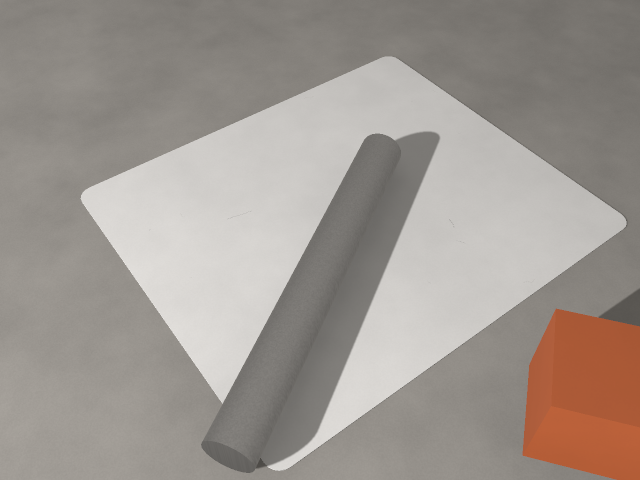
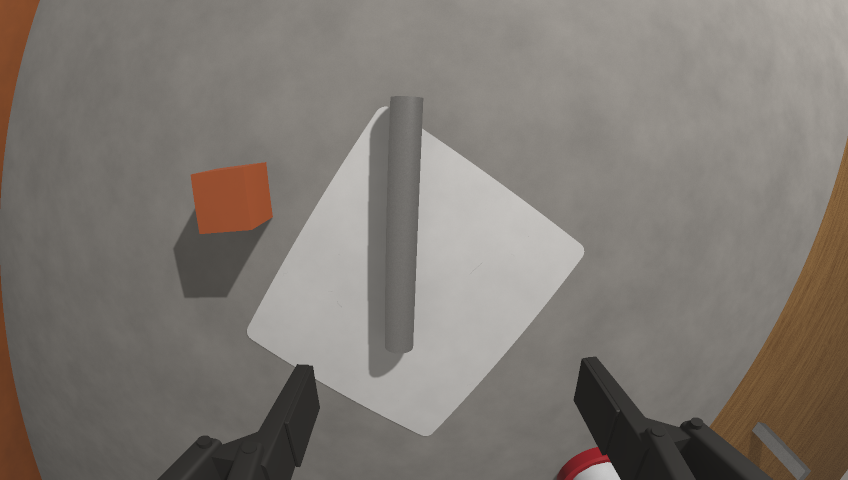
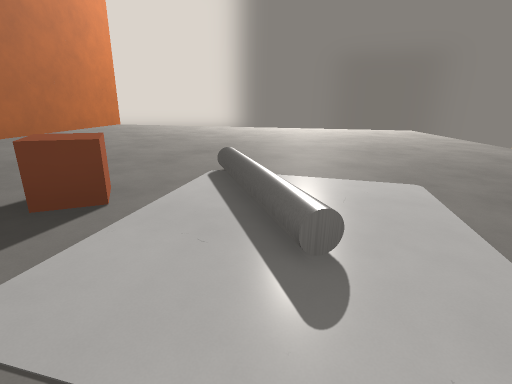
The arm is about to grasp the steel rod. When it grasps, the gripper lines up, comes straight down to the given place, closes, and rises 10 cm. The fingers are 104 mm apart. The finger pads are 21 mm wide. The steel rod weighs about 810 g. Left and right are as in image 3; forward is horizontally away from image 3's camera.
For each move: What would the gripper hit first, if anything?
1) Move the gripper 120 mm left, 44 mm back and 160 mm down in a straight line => Nothing
